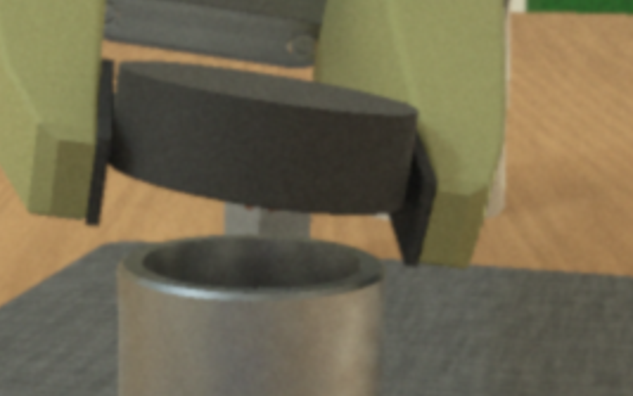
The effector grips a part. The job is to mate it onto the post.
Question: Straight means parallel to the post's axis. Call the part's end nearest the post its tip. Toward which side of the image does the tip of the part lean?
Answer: Left
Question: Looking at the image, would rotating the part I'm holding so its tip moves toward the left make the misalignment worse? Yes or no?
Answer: Yes
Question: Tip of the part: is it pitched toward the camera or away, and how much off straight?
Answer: Toward, 2°
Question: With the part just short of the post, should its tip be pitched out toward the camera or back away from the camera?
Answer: Back away from the camera
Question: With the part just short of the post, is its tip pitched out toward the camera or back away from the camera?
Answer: Out toward the camera
